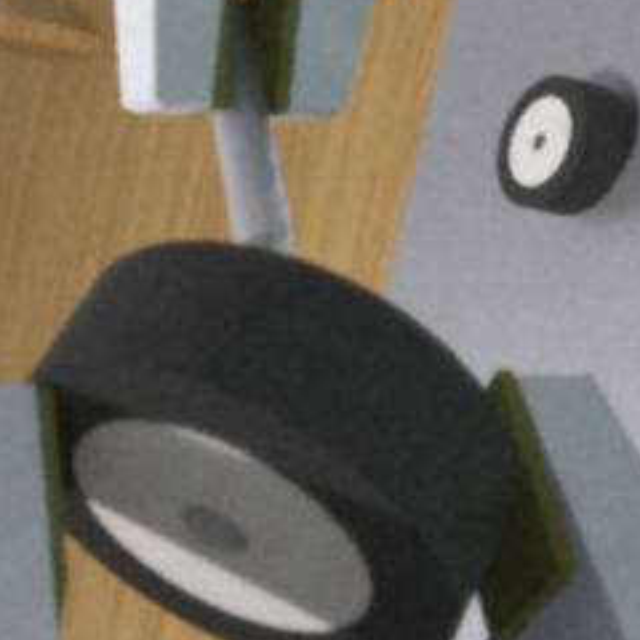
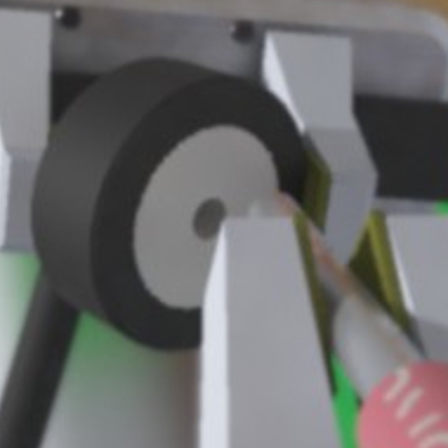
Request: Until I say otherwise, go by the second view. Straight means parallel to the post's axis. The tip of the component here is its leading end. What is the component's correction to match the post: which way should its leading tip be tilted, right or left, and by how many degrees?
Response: Left, 32.7 degrees
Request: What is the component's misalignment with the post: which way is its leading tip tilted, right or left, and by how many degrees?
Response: Right, 32.7 degrees
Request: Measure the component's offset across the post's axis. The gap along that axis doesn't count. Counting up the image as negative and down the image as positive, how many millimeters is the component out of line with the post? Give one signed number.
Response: +7.5 mm
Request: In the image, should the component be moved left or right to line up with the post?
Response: Right
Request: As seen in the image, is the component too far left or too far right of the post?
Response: Too far left
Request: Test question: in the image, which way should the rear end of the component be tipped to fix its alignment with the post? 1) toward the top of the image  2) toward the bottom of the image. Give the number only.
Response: 2
